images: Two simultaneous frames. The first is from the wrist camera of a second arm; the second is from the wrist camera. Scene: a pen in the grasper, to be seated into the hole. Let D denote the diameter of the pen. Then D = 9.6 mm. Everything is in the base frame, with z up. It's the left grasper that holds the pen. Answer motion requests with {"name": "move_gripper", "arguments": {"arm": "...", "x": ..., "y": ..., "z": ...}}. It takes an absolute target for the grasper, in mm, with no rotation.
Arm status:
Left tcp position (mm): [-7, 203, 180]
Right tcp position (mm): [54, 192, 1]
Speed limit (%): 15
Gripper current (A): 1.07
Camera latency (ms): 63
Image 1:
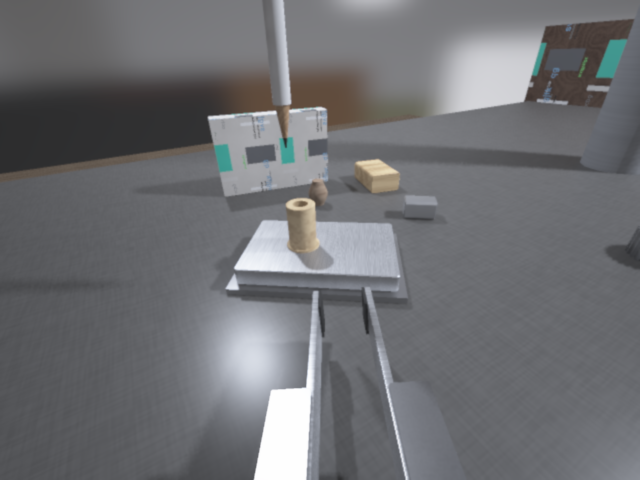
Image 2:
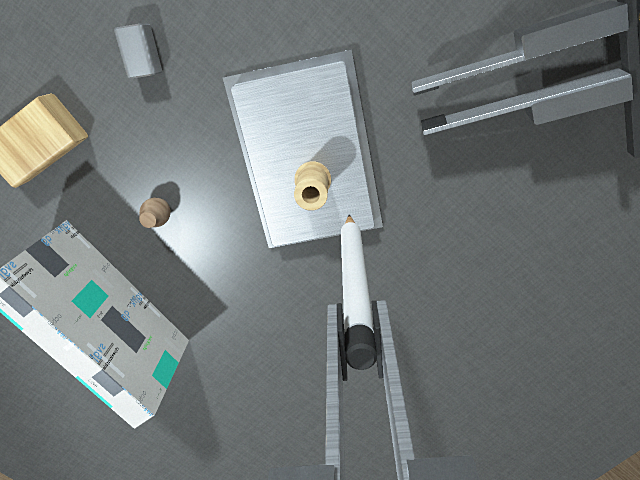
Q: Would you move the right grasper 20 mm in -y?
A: {"name": "move_gripper", "arguments": {"arm": "right", "x": 54, "y": 172, "z": 1}}
